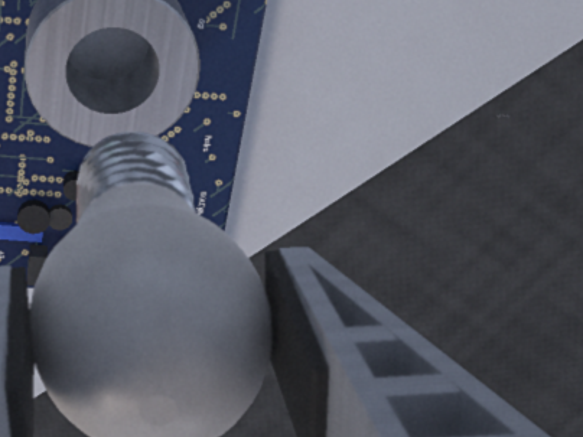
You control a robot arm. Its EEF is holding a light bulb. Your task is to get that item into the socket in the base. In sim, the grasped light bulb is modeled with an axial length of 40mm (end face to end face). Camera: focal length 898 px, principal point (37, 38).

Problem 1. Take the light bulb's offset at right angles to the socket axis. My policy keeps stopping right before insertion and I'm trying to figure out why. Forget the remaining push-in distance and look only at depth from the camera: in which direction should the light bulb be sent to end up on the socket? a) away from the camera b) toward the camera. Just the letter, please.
b

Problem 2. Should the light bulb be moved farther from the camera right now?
No

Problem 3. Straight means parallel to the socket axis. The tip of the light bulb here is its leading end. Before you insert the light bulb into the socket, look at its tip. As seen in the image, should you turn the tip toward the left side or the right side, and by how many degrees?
The left side, 2 degrees
